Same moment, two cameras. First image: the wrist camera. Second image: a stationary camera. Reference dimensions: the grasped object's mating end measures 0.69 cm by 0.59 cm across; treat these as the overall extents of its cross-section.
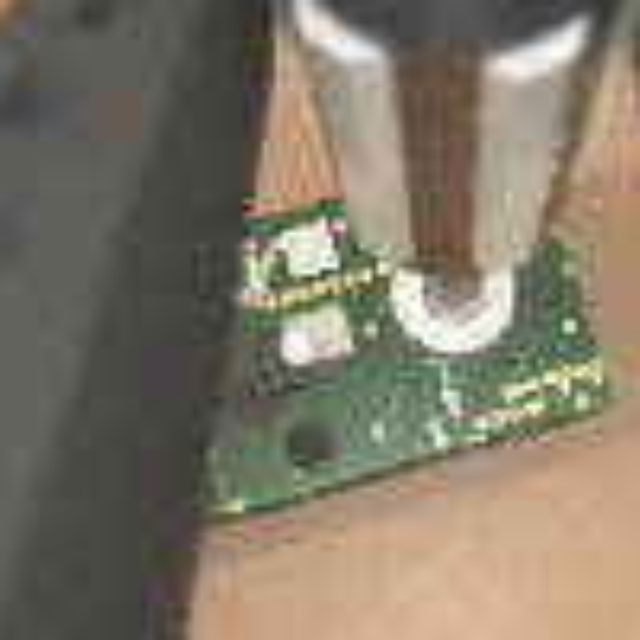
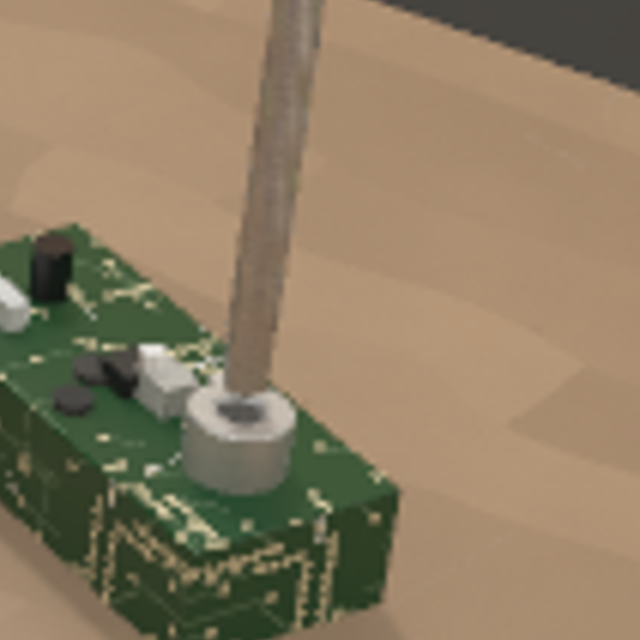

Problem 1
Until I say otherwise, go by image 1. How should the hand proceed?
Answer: It's lined up and straight, so guide it straight in.
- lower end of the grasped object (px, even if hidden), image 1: (454, 288)
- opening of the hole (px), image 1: (453, 292)
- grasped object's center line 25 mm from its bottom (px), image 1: (454, 252)
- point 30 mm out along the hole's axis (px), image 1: (453, 250)
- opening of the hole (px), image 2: (241, 408)
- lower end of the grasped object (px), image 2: (244, 386)
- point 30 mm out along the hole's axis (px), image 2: (267, 224)
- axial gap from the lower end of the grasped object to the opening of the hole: 3.7 mm
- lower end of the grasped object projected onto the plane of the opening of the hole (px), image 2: (240, 409)
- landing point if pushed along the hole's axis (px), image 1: (454, 292)
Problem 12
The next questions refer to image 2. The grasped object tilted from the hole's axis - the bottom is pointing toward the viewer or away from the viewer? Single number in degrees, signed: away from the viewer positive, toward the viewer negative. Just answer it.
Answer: 0
